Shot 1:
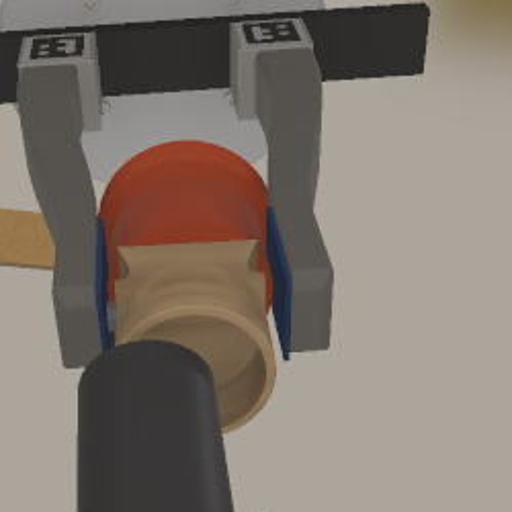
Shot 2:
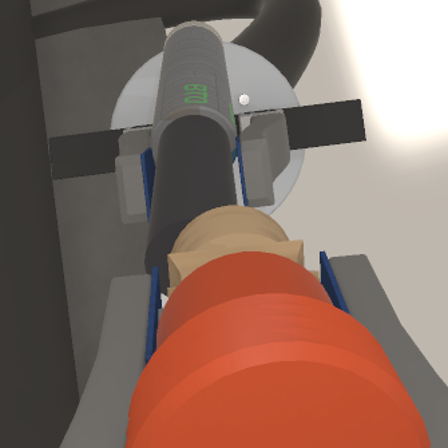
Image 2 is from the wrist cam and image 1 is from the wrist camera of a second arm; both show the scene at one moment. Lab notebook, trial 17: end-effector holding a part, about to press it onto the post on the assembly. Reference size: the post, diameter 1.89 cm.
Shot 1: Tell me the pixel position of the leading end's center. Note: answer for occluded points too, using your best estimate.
[194, 375]
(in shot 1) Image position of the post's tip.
[146, 389]
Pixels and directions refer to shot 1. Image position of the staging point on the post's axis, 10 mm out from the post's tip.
[142, 338]
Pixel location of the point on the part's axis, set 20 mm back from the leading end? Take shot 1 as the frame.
[190, 300]
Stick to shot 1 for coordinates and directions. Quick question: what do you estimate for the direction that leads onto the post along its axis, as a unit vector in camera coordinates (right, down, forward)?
[0.07, 0.58, -0.81]
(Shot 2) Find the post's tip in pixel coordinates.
[194, 261]
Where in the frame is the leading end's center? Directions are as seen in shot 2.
[231, 264]
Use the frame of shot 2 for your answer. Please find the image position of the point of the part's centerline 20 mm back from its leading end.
[245, 328]
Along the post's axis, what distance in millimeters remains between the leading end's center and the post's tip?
2.2 mm
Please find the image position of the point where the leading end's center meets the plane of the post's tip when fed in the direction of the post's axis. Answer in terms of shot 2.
[231, 256]
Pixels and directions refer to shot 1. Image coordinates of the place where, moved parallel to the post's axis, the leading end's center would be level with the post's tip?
[196, 387]
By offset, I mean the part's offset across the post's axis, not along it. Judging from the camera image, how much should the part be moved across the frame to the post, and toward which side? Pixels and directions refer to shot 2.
6.9 mm toward the left
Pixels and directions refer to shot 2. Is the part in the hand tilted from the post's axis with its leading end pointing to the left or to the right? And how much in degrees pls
3° left
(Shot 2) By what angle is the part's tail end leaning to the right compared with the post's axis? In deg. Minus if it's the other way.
3
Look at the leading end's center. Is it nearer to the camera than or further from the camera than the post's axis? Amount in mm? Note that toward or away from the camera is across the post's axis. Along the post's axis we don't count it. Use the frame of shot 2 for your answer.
0.7 mm nearer
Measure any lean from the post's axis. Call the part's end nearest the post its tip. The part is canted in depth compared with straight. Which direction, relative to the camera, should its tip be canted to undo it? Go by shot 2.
Toward the camera
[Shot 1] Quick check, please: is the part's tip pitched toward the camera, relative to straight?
Yes
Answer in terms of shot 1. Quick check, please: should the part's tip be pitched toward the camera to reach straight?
No
